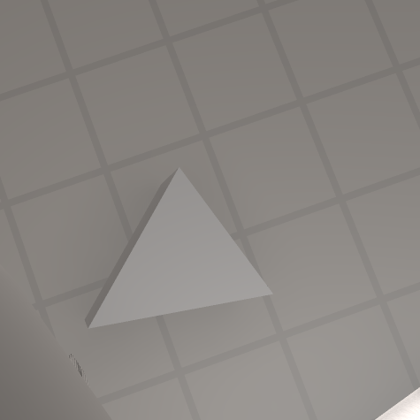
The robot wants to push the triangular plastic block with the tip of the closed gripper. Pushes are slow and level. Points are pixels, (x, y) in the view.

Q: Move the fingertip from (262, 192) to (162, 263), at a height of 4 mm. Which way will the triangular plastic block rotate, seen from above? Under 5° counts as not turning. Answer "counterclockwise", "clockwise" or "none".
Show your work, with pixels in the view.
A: In the view, it goes mostly left.
The center of mass is at (170, 263). Projected to the push's height, it's at (163, 264).
The push's line passes through the center of mass.
Pushing left, through the center of mass, slides it with almost no turn.
Answer: none
